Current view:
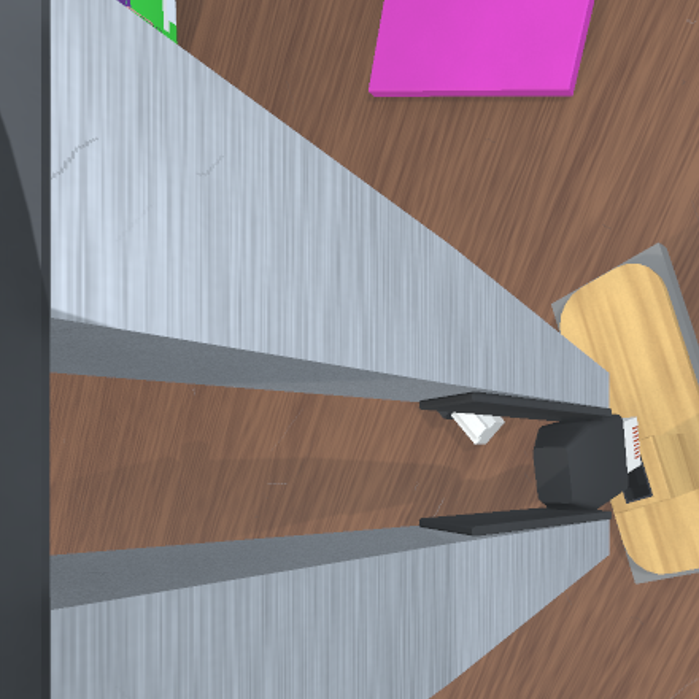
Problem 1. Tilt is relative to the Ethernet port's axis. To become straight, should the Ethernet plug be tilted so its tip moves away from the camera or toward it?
It should be tilted so its tip moves toward the camera.
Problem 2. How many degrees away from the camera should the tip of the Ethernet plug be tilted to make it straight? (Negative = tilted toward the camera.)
-1.8°
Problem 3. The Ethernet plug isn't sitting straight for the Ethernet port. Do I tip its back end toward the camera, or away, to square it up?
Away
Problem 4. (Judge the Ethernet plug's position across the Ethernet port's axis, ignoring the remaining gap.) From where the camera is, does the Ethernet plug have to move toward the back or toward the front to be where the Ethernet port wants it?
back
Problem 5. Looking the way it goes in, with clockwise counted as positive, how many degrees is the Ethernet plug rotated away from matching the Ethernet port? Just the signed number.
+16.7
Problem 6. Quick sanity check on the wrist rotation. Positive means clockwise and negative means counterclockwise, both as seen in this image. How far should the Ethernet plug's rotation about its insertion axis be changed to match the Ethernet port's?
-16.7°
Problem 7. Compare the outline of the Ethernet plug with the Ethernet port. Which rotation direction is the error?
Clockwise
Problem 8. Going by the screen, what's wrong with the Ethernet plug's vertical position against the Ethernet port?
It's high
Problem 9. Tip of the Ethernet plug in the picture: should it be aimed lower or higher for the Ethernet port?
lower
